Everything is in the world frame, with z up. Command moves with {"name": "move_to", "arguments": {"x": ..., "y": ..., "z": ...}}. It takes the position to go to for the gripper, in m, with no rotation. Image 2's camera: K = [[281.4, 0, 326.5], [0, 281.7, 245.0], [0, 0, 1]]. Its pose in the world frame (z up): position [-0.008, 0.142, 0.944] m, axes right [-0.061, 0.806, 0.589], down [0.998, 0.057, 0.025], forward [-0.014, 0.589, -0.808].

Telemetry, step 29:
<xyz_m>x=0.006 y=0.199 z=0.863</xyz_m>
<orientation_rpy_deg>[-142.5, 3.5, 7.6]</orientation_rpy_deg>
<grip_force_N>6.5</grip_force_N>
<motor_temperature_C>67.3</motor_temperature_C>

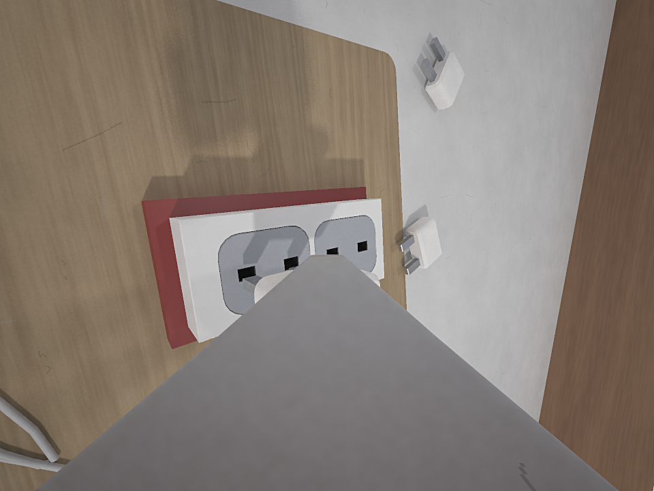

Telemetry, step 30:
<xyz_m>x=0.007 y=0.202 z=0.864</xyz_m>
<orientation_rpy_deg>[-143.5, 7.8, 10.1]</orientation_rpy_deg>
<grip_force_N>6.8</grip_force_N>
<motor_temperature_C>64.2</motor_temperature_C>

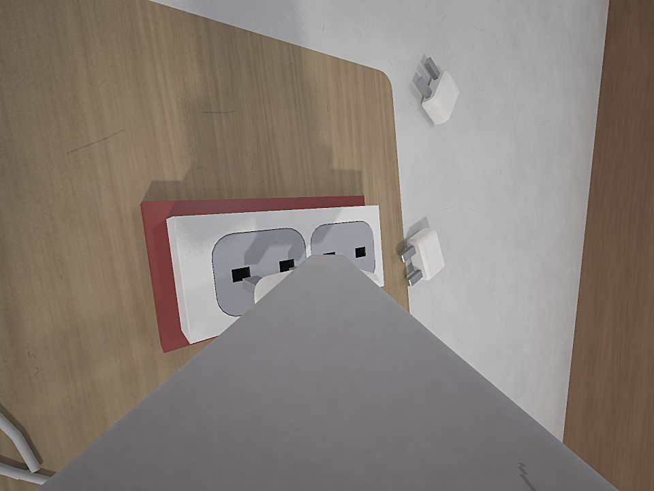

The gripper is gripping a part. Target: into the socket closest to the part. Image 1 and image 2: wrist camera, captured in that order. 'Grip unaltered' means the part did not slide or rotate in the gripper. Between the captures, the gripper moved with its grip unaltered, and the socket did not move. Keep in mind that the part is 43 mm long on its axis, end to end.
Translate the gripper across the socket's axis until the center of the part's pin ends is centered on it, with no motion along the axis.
{"name": "move_to", "arguments": {"x": 0.005, "y": 0.202, "z": 0.864}}

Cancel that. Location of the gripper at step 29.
x=0.006 y=0.199 z=0.863
